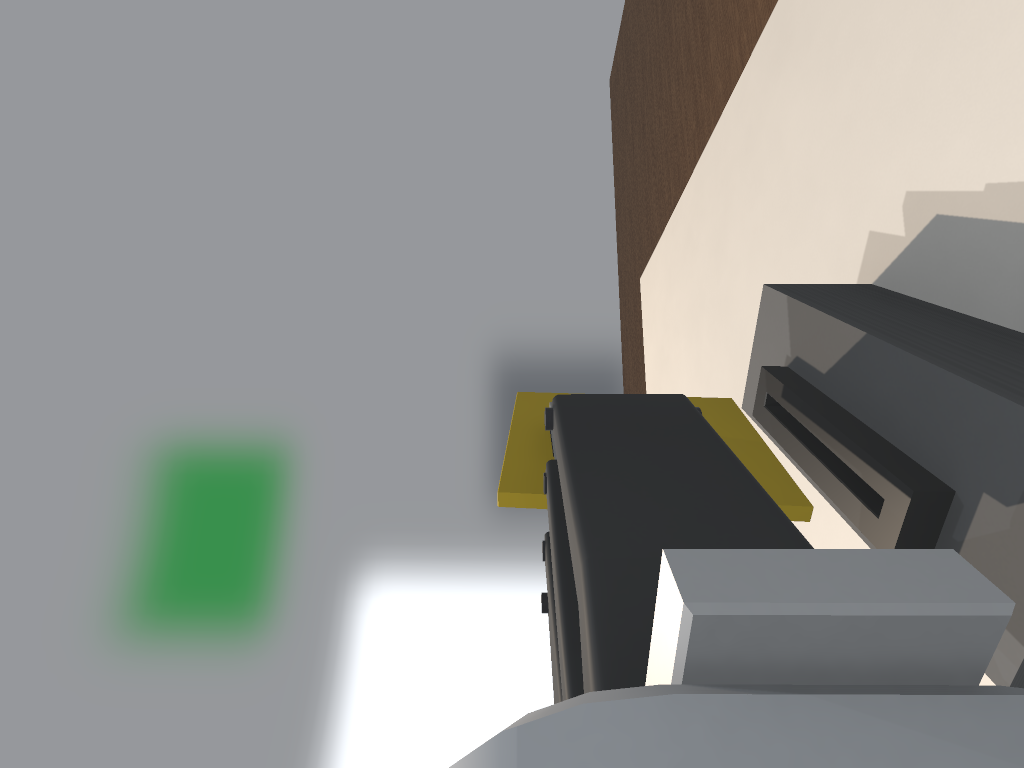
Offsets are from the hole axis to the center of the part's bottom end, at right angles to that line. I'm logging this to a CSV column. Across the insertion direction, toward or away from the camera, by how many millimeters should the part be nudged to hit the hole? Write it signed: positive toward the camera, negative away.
-1
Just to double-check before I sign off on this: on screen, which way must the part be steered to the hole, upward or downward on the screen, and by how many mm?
Upward, 1 mm
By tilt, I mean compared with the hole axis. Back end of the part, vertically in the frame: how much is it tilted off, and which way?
2°, up
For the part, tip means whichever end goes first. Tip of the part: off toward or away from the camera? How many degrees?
Toward, 3°
